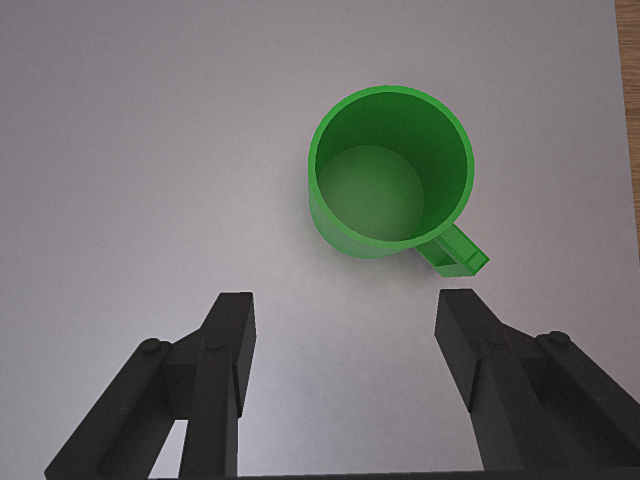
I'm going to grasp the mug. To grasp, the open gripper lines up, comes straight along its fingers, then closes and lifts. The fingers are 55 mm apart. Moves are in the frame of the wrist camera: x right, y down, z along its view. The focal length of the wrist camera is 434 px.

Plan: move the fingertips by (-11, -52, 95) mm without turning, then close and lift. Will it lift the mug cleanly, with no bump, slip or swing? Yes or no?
Yes

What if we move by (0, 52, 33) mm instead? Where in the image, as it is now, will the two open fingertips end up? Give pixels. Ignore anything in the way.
(268, 439) and (413, 436)

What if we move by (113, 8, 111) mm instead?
(488, 296) and (586, 294)

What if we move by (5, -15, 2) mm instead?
(271, 267) and (450, 265)

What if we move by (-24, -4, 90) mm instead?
(234, 276) and (342, 275)
